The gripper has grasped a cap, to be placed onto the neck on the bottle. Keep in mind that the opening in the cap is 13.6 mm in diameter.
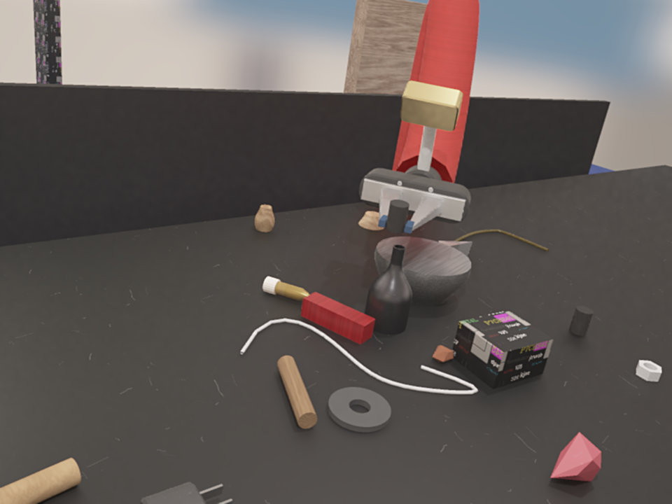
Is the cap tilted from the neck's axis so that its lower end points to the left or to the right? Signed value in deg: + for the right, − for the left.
1

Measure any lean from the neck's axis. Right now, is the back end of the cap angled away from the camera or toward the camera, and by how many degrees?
Toward the camera, 5 degrees

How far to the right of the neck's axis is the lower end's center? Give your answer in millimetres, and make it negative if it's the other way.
-7.1

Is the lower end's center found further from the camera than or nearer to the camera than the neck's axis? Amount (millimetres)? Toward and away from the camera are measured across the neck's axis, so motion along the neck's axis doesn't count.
Unclear from this view: probably between 14.0 mm nearer and 3.0 mm nearer. A closer look or another angle would help.

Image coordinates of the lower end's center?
(395, 229)

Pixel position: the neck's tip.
(399, 246)

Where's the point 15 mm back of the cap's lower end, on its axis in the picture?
(397, 214)

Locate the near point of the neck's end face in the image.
(399, 249)

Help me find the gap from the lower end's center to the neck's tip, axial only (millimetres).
17.7

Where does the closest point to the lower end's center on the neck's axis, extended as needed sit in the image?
(402, 229)

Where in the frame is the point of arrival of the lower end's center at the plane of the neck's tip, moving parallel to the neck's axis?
(391, 247)
